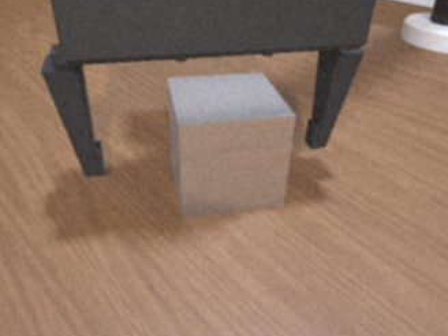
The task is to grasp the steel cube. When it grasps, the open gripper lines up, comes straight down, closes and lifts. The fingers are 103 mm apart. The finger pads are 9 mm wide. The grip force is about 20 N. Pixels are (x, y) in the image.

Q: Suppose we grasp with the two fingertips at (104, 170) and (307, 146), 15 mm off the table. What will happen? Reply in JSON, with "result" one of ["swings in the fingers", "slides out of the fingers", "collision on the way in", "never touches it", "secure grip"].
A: {"result": "secure grip"}
